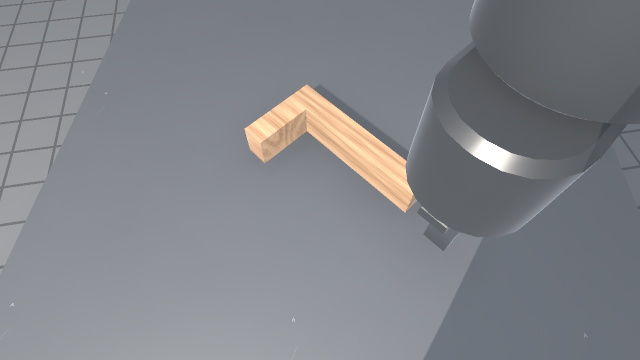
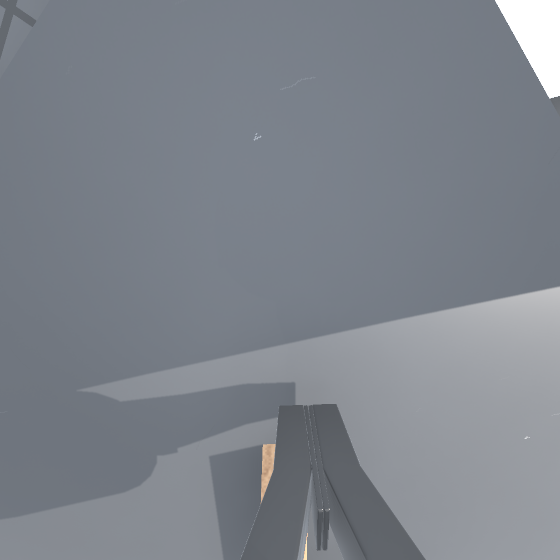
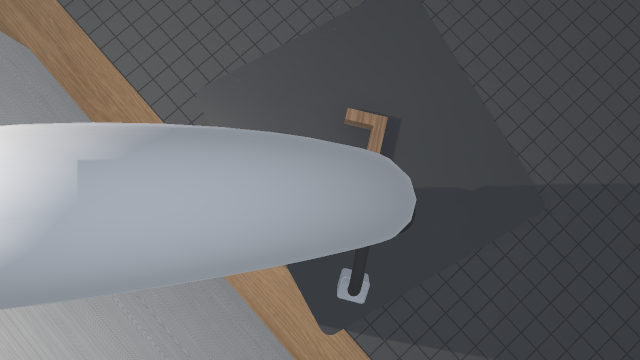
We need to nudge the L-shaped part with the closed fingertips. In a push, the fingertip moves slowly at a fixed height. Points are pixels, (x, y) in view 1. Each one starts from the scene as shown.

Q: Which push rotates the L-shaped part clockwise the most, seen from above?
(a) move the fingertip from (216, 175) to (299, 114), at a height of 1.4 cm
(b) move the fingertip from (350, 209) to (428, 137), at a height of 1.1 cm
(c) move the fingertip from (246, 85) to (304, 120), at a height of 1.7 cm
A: (a)

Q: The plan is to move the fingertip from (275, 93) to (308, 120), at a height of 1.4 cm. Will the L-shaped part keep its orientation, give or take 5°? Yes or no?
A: Yes

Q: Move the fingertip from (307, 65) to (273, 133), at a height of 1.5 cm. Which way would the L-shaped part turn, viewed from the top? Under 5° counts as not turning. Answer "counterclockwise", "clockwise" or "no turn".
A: counterclockwise

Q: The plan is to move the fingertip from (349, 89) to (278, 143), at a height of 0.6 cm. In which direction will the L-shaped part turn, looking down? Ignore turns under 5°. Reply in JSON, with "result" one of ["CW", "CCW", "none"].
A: {"result": "CCW"}

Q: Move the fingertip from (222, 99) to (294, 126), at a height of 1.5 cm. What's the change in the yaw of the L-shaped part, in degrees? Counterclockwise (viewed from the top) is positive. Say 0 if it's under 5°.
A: 0

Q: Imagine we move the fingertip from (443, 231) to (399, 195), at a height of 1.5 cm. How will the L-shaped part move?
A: It slides along with almost no turn.

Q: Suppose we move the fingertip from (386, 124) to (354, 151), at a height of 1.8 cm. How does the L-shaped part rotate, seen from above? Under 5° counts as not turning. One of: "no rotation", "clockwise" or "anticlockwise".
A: clockwise

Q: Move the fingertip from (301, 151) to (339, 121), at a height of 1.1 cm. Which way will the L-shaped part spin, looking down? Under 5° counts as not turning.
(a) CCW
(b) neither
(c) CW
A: c

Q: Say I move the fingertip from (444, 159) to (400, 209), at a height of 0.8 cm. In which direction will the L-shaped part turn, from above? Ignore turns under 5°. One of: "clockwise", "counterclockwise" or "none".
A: clockwise

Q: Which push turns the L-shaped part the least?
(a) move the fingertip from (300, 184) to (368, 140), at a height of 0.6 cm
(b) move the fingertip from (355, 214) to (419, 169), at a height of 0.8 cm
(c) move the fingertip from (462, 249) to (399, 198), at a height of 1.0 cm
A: (c)
